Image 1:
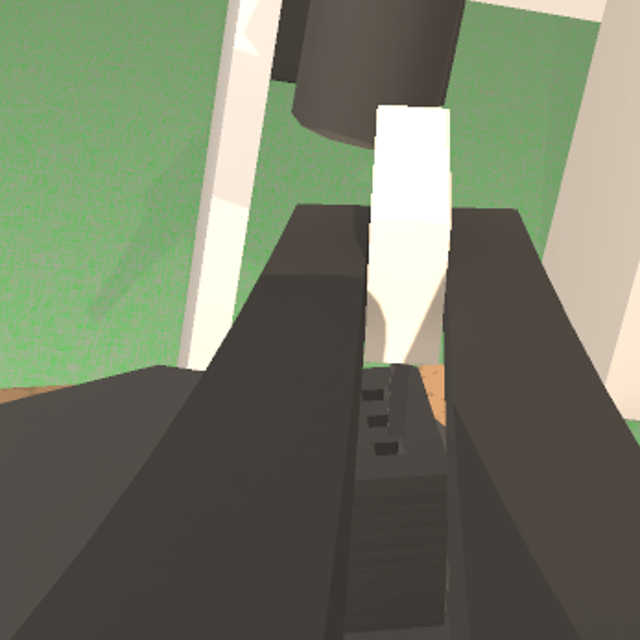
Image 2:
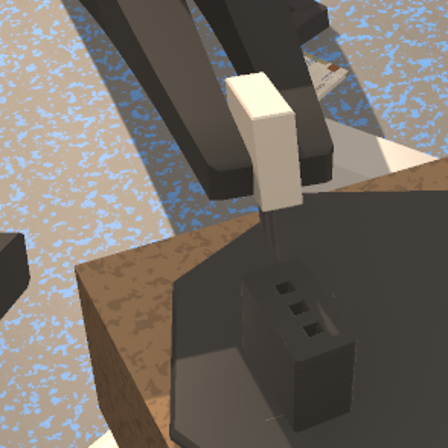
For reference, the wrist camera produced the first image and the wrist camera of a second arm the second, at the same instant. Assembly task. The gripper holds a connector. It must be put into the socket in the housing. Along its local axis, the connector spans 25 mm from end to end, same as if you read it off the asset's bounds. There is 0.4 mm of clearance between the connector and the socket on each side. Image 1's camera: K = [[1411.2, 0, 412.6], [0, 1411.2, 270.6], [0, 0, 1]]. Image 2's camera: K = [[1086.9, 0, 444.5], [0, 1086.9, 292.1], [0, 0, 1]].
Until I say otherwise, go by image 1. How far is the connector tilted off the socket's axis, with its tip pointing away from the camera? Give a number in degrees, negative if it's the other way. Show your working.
If it were straight, the connector would be seen about 60° from end-on
It's seen about 47° from end-on
Its tail end leans 60 - 47 = 13° nearer to the camera, so its tip points further from the camera
So: +13

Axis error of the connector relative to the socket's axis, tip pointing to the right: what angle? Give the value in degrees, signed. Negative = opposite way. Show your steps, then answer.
Tip at [397, 390]
20 mm back along its center line: [409, 211]
If it were straight, that would be at [402, 185]
The difference has a component of 7.1 px to the right
At about 12.0 px/mm, that's 7.1 / 12.0 = 0.6 mm
Its tail end leans asin(0.6 / 20) = 2° that way, so its tip points to the left
So: -2

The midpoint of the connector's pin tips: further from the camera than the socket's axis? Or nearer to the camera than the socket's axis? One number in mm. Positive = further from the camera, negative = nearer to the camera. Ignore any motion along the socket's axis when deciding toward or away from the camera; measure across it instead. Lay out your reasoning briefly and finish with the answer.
Image 1: tip at [397, 390], socket at [380, 418]
Image 2: tip at [274, 243], socket at [298, 307]
Let g be the gap along the axis, d the offset away from image 1's camera, and s the offset to the right in image 1
s ≈ 1.6 mm
In image 1 it looks 2.6 mm out along the axis: 0.86 g + 0.51 d = 2.6
In image 2 it looks 10.0 mm out along the axis: 0.7 g - 0.68 d - 0.23 s = 10.0
Solving: g = 7.5 mm, d = -7.5 mm
So: -7.5

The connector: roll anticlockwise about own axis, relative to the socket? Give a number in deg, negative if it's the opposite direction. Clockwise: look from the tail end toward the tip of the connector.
-9

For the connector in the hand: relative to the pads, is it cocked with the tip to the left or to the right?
Left
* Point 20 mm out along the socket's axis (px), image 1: [383, 230]
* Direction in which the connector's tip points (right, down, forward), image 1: [-0.05, 0.79, 0.61]
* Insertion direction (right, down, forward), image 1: [-0.02, 0.91, 0.42]
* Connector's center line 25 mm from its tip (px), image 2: [258, 95]
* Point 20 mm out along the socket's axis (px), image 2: [300, 211]
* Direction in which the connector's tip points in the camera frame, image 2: [0.01, 0.84, 0.55]
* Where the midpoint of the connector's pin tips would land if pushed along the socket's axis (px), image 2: [274, 277]
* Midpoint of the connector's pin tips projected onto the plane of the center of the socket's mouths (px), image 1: [395, 461]
